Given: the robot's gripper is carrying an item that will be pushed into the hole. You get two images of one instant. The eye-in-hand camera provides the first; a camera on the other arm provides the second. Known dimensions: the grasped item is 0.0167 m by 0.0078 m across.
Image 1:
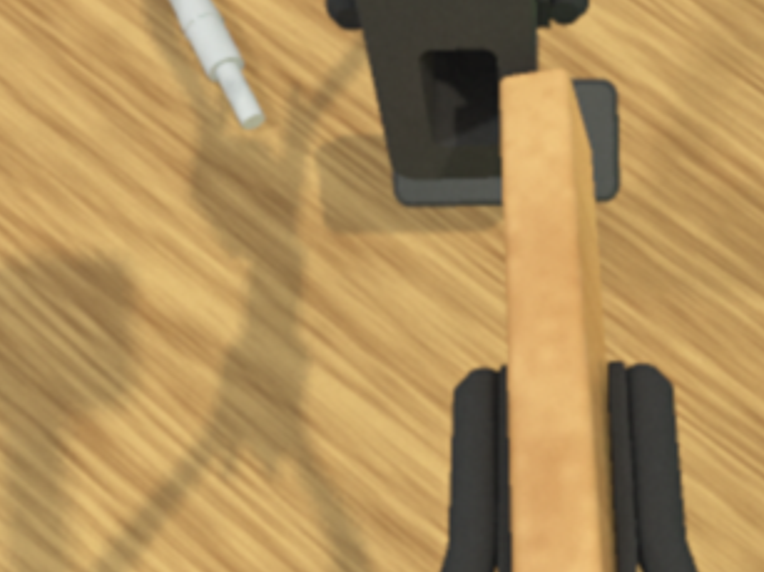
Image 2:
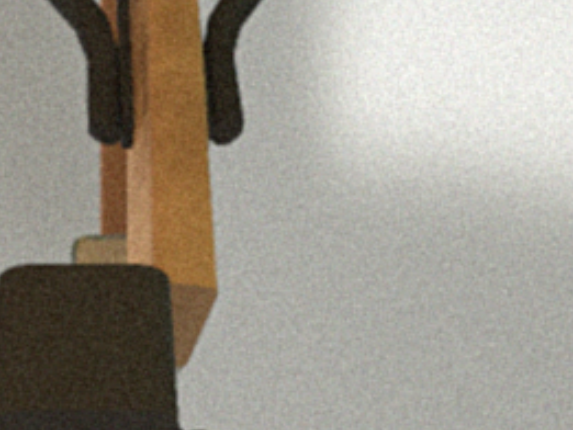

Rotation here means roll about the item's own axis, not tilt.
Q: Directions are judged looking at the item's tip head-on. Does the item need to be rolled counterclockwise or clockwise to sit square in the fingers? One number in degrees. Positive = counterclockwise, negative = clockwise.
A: 10

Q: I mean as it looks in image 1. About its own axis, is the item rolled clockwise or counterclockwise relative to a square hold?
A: Counterclockwise
